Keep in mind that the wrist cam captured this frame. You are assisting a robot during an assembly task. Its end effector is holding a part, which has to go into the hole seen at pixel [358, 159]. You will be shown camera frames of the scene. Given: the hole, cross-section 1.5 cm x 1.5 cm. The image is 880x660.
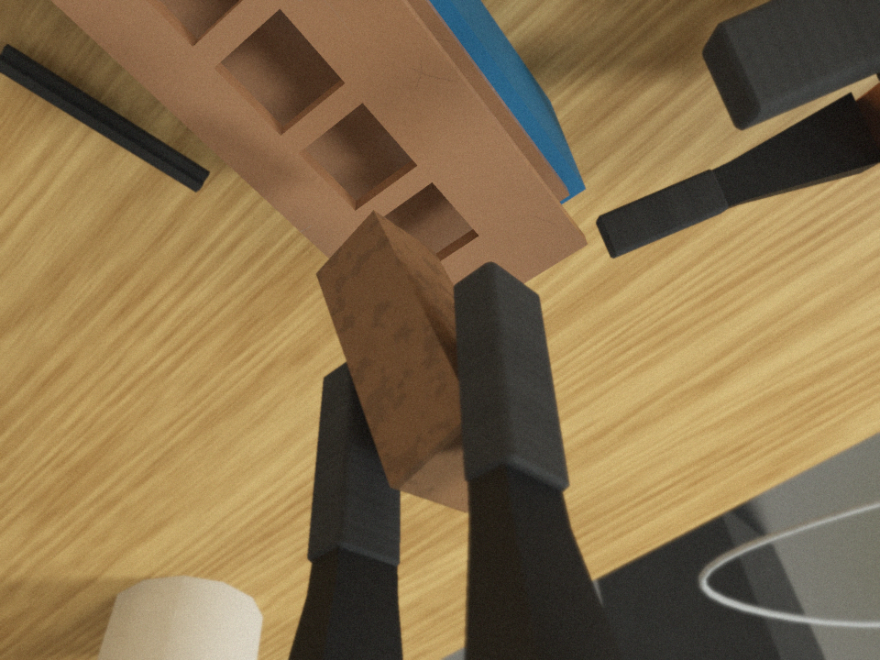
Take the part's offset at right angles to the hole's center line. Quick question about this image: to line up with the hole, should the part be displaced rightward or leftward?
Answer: It should be displaced leftward.
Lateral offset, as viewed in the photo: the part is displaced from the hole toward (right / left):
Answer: Right
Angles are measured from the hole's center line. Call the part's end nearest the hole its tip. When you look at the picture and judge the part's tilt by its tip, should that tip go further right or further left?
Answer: The tip should go further right.
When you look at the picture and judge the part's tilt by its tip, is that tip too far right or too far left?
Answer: The tip is too far left.
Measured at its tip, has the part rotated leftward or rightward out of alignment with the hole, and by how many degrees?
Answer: Leftward, 16°
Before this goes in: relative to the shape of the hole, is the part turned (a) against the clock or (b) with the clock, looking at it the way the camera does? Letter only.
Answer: a
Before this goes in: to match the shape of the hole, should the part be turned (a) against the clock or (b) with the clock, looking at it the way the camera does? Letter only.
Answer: b
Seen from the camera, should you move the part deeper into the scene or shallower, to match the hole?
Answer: Shallower
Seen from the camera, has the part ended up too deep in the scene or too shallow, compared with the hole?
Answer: Too deep
